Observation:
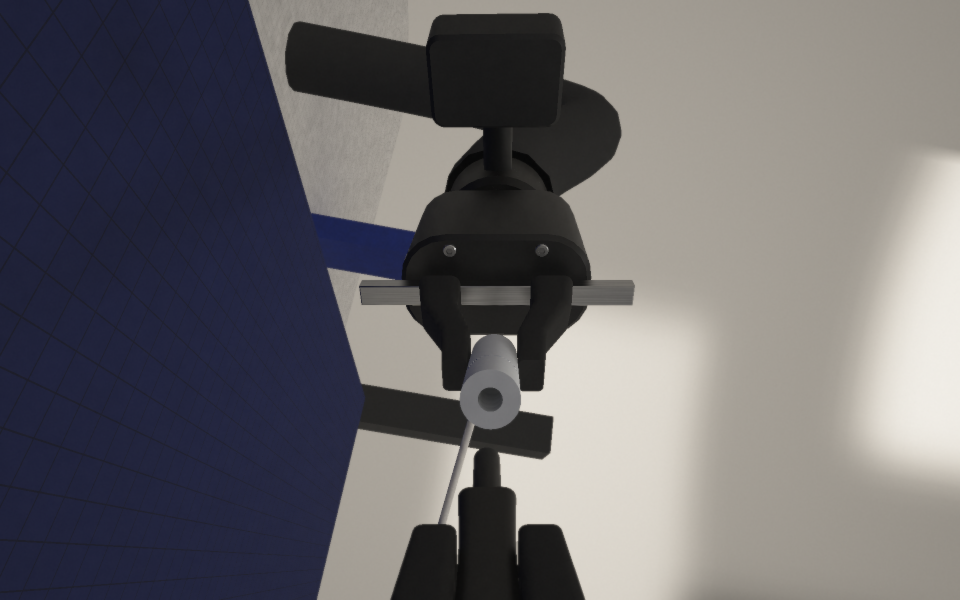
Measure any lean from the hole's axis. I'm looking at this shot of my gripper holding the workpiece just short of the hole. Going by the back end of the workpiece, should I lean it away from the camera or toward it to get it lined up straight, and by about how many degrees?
Toward the camera, 10°

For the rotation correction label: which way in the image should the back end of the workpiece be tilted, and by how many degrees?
Left, 3°

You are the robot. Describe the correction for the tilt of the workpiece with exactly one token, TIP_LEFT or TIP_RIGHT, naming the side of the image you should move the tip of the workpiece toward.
TIP_RIGHT

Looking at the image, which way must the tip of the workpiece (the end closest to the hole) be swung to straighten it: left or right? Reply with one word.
right

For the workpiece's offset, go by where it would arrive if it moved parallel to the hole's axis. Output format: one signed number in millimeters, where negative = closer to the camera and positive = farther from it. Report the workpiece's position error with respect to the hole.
9

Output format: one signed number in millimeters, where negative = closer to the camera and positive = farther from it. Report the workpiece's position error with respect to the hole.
9
